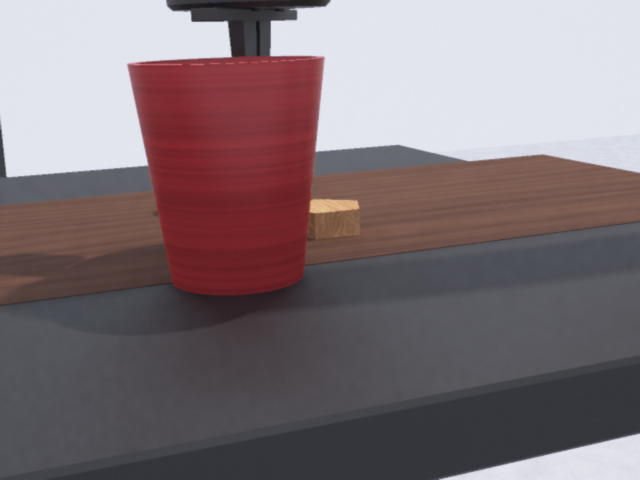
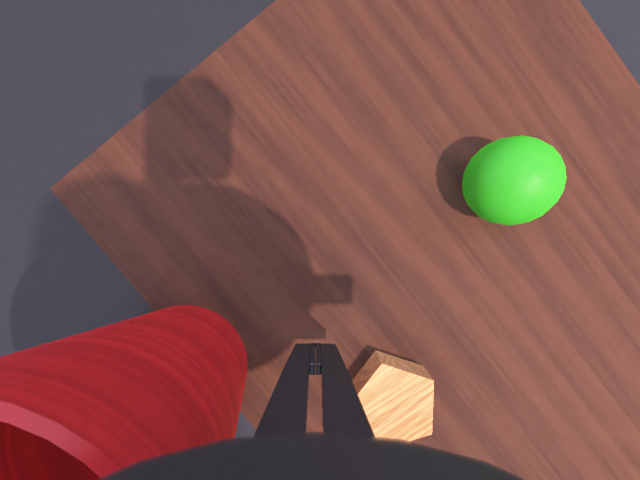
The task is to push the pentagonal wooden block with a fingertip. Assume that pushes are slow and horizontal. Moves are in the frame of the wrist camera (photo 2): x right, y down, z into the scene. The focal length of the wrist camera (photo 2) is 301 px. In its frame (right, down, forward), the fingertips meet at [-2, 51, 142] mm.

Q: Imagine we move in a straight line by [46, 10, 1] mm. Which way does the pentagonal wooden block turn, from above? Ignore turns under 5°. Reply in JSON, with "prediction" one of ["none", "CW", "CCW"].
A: {"prediction": "CW"}
